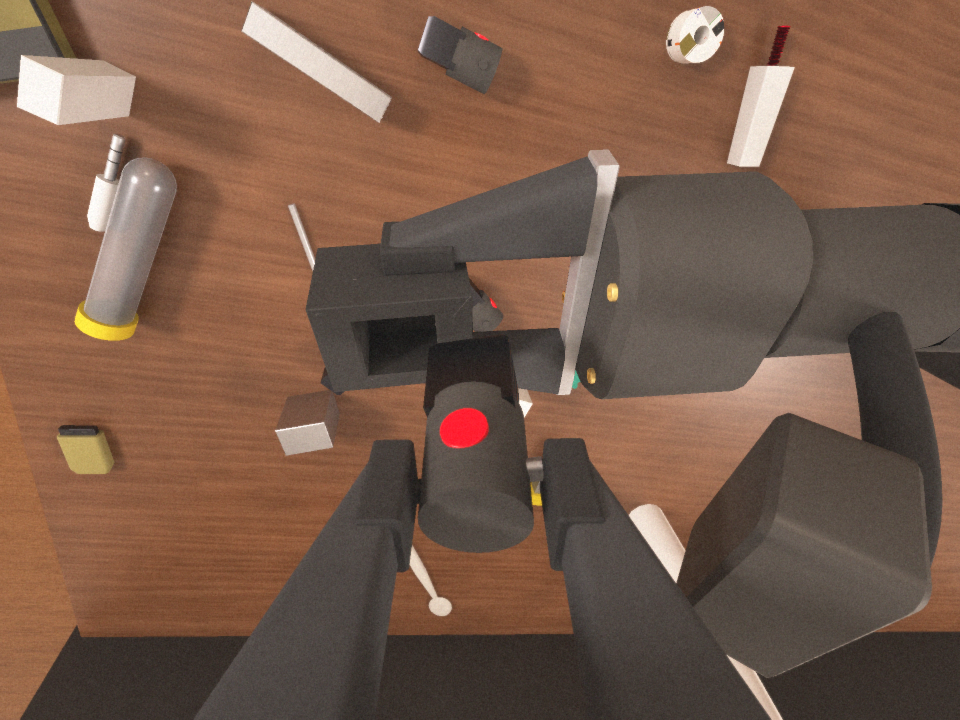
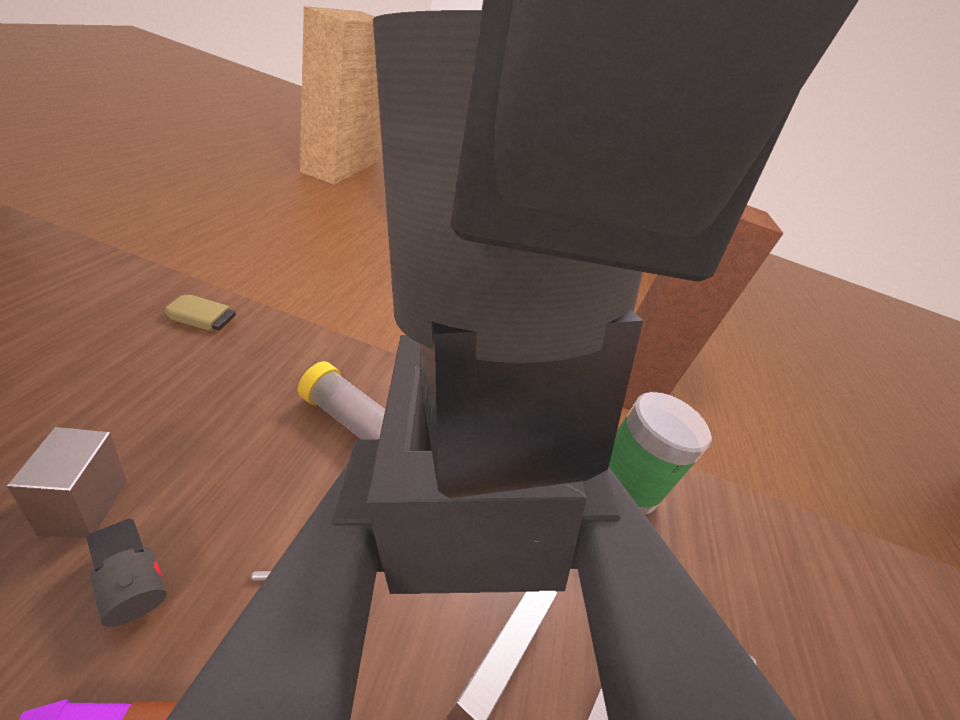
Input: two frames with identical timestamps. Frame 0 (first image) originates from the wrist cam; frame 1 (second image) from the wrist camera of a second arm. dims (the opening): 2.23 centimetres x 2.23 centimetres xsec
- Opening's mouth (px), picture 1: (399, 348)
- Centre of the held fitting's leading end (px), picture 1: (475, 362)
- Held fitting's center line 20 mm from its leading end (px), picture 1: (476, 419)
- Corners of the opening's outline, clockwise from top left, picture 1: (353, 323), (435, 316), (440, 370), (367, 377)
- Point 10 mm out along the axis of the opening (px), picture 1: (400, 373)
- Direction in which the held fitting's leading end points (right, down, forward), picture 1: [-0.01, -0.70, 0.72]
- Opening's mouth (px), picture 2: (473, 402)
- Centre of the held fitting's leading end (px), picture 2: (503, 442)
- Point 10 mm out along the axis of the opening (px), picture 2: (473, 360)
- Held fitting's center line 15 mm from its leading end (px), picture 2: (510, 348)
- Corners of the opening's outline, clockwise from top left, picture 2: (420, 365), (527, 364), (539, 446), (408, 448)
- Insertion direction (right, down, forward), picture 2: [0.00, 0.78, 0.62]
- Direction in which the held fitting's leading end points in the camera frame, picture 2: [-0.03, 0.85, 0.52]
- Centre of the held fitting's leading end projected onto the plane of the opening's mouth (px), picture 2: (501, 495)
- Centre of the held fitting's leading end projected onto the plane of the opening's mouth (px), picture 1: (470, 332)

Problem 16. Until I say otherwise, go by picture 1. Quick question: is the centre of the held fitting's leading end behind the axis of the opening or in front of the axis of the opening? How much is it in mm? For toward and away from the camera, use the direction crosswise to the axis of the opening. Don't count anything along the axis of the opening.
In front, 4.1 mm

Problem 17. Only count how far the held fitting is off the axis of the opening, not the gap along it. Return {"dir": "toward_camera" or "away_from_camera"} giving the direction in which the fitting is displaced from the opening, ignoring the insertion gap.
{"dir": "toward_camera"}

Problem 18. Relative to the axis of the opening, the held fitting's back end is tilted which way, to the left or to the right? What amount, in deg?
Left, 7 deg

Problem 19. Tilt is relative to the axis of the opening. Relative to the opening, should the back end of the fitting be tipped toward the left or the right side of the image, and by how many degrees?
Toward the right side, 7 degrees

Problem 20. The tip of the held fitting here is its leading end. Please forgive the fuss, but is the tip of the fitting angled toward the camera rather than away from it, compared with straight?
No

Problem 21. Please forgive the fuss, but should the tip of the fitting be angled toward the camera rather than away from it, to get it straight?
Yes

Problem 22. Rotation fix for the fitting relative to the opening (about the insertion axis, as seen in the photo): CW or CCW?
CW

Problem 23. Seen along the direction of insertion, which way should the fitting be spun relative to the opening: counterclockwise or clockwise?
It should be spun clockwise.

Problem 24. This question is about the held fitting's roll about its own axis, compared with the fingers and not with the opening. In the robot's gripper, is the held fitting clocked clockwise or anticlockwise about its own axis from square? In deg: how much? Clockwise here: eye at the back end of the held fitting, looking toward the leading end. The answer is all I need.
Anticlockwise, 10 deg

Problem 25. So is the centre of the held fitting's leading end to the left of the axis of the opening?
No

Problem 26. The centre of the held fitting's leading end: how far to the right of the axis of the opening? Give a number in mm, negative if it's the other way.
21.0
